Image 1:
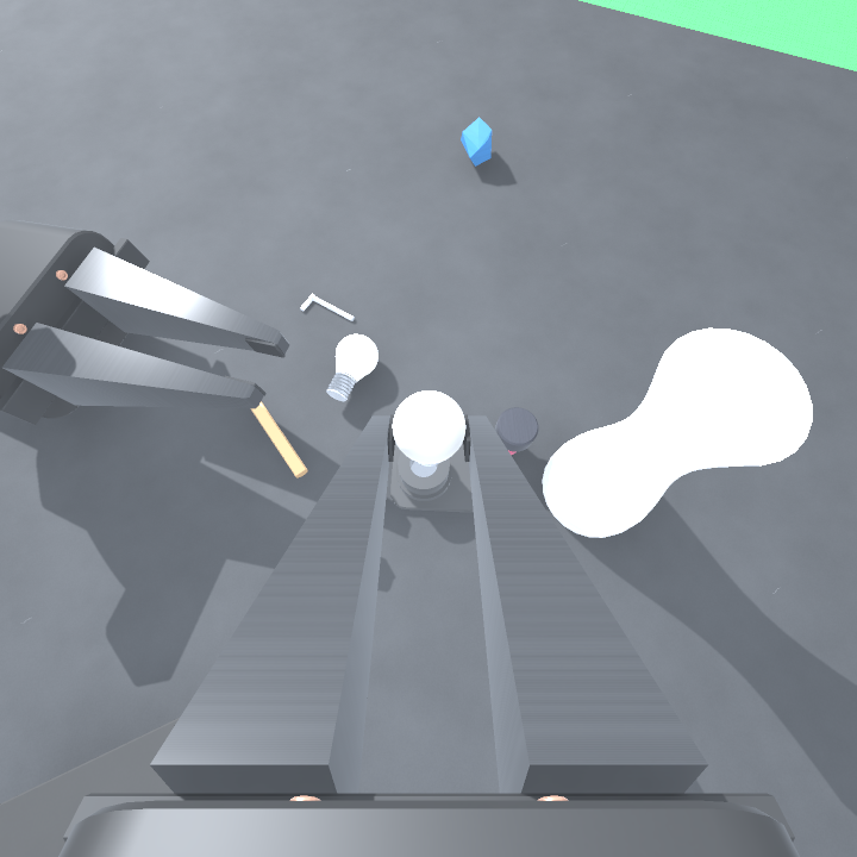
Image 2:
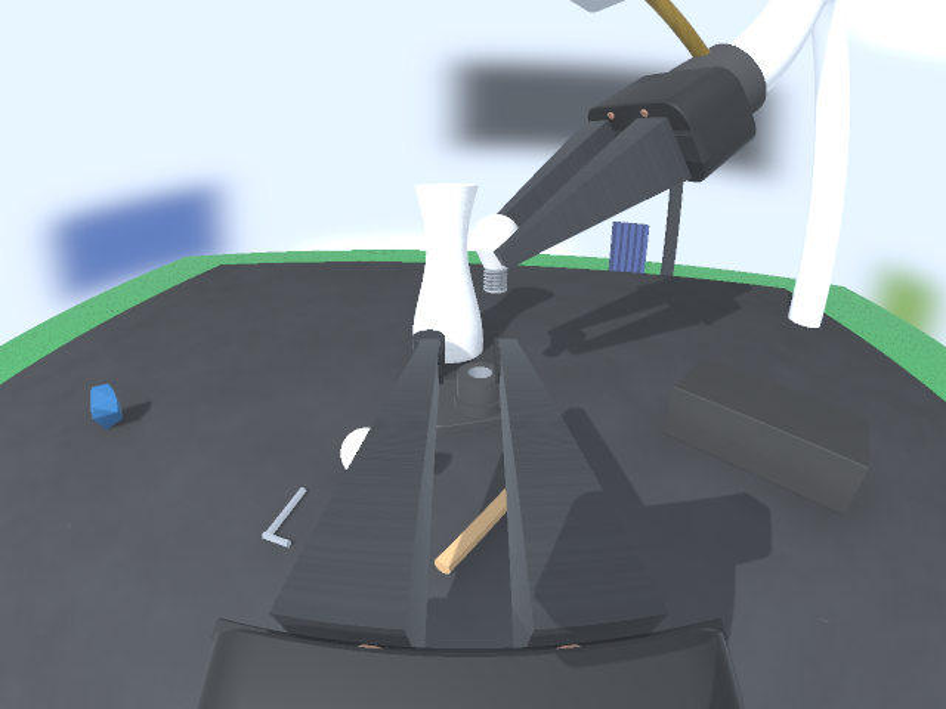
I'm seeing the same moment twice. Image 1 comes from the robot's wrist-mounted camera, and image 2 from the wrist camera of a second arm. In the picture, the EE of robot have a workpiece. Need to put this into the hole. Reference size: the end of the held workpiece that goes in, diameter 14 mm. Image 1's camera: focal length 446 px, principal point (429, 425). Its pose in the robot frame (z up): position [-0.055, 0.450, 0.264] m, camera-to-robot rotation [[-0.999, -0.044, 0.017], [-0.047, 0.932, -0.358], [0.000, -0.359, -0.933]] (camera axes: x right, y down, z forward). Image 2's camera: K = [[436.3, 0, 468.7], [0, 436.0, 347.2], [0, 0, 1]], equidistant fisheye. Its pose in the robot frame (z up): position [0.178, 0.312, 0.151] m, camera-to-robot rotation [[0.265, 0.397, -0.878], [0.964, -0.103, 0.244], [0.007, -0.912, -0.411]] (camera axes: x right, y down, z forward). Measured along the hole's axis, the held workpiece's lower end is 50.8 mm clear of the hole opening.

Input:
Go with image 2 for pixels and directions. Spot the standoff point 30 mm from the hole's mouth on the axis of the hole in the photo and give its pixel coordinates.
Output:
(480, 326)
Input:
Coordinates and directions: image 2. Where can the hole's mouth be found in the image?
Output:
(480, 372)
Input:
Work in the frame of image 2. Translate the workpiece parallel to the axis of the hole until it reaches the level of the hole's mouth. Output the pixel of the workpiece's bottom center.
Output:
(492, 368)
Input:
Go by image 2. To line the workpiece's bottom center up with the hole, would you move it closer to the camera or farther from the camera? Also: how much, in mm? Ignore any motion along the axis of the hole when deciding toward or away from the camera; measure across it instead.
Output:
Closer, 6.1 mm
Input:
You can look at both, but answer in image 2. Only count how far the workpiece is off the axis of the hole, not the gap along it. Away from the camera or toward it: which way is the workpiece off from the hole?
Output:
away
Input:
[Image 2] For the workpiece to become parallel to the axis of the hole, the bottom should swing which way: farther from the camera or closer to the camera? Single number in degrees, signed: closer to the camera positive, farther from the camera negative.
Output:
0
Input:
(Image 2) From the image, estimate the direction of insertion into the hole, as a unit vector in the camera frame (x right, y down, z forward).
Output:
[-0.01, 0.91, 0.41]
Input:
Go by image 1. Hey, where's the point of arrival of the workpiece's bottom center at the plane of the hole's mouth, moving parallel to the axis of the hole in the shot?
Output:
(429, 480)
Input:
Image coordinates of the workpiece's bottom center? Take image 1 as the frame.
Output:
(429, 452)
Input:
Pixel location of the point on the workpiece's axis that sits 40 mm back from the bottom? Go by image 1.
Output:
(429, 417)
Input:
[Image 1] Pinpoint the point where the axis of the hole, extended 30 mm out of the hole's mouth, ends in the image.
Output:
(423, 446)
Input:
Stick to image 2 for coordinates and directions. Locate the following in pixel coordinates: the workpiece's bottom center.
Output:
(495, 290)
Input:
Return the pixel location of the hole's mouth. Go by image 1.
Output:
(423, 463)
